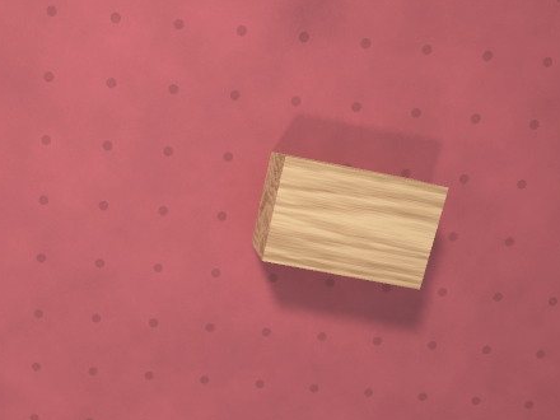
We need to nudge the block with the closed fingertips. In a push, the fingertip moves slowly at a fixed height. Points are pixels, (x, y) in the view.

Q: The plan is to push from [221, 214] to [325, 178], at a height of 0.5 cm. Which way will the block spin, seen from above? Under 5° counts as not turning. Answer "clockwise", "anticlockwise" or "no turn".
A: clockwise
